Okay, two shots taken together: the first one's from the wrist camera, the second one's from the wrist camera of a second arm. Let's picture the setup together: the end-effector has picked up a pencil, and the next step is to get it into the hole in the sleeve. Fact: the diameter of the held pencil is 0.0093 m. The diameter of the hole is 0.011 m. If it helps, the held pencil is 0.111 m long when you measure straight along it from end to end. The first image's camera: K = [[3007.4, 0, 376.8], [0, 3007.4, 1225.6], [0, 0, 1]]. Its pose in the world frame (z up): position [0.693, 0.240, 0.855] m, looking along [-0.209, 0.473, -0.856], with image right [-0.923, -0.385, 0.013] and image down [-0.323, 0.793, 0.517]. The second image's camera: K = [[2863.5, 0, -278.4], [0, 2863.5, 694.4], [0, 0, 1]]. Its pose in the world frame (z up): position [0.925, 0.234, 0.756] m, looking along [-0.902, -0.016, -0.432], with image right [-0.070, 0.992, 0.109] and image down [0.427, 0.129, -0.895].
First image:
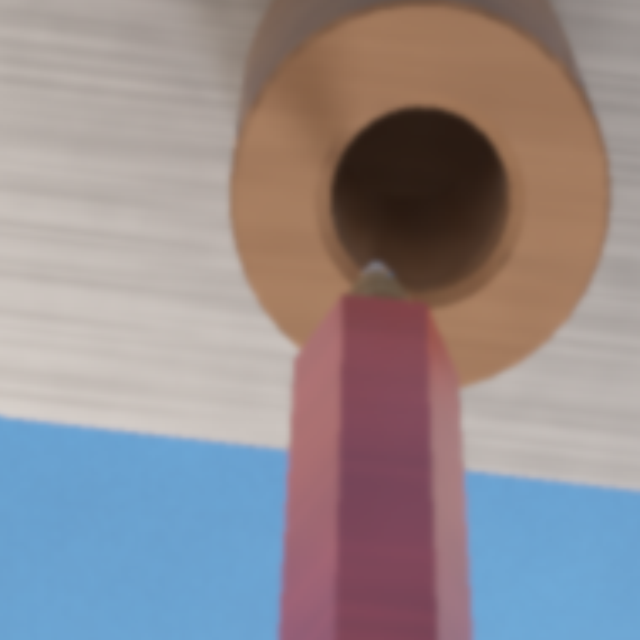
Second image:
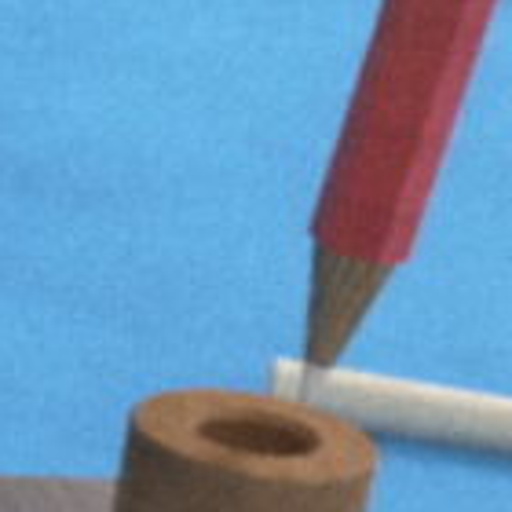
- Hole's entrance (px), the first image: (420, 203)
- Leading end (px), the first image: (376, 270)
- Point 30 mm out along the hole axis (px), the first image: (435, 334)
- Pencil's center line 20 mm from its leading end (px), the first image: (376, 405)
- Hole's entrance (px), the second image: (254, 430)
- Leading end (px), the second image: (304, 402)
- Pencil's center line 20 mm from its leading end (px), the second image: (374, 193)
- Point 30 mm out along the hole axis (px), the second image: (318, 112)
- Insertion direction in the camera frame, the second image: [-0.11, 0.90, 0.43]
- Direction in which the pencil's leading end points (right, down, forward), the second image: [-0.23, 0.89, 0.40]
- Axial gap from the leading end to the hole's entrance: 4 mm
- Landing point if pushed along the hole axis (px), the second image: (296, 441)
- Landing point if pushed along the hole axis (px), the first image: (375, 254)

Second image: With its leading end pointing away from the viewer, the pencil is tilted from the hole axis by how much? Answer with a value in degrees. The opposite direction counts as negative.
-3.2

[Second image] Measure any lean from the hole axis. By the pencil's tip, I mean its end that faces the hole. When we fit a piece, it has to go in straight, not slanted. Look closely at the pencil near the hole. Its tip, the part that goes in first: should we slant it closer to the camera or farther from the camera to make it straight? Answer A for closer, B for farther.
B

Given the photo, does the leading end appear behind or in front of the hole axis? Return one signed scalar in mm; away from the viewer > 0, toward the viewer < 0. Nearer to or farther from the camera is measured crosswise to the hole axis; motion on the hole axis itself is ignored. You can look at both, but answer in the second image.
-1

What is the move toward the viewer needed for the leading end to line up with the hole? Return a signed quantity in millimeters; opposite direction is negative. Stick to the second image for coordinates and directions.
-1

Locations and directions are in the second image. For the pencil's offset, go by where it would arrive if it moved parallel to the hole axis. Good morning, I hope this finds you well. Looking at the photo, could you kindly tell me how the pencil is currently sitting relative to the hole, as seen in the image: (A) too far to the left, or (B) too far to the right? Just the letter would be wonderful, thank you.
B

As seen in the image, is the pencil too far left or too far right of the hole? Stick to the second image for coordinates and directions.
Too far right

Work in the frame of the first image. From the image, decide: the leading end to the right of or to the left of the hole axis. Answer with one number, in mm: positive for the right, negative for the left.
-3

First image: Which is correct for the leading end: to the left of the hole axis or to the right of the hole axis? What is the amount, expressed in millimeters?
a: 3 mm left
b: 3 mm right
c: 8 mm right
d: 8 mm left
a

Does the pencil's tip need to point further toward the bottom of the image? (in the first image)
Yes

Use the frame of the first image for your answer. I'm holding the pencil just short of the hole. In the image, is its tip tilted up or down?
Up
